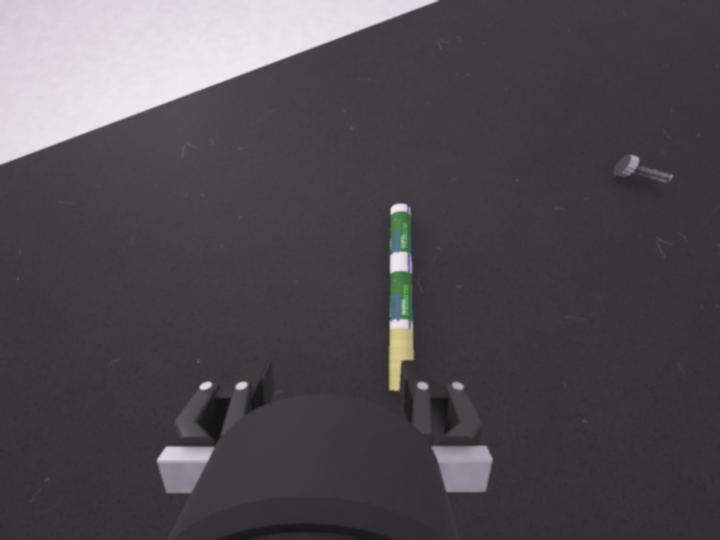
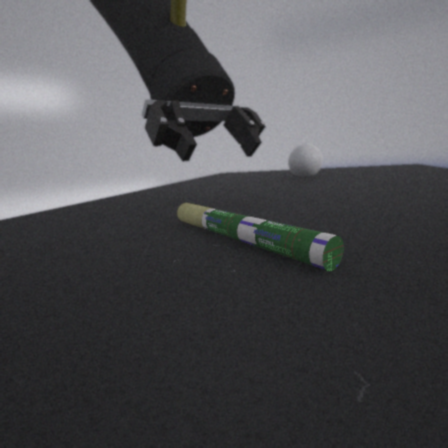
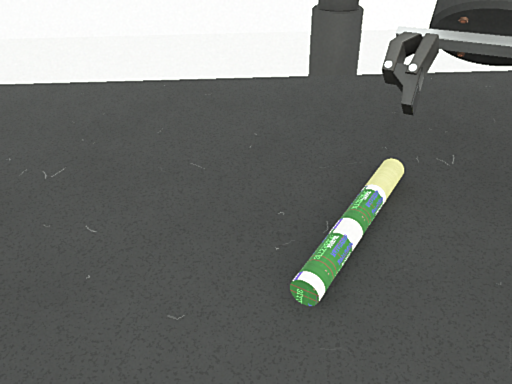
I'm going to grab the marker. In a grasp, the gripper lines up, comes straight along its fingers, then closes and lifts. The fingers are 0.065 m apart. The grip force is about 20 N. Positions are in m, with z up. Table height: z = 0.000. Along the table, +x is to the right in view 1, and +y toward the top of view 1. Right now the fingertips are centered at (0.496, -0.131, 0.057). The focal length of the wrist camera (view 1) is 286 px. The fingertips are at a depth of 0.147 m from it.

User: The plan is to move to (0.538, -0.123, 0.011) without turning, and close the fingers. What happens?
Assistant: It's held firmly, and lifts cleanly.

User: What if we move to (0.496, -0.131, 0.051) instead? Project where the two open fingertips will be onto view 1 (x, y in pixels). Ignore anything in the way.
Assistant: (275, 376) and (398, 376)
